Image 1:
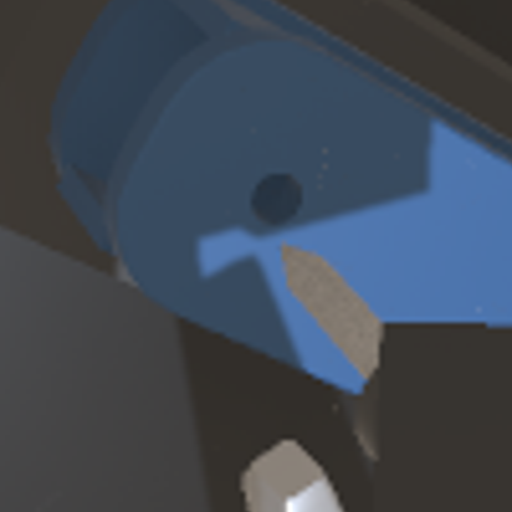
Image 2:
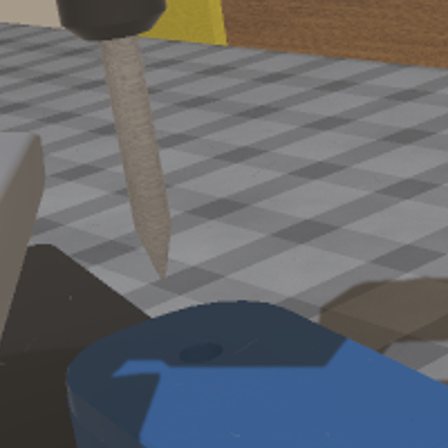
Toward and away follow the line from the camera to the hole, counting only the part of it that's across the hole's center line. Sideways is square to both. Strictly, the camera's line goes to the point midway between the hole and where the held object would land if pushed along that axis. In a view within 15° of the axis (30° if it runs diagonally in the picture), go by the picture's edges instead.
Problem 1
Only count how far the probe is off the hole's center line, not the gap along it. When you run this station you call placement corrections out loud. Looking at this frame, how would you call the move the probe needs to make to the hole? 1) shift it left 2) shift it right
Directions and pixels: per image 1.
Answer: 2
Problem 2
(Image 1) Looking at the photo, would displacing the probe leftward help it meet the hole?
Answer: No
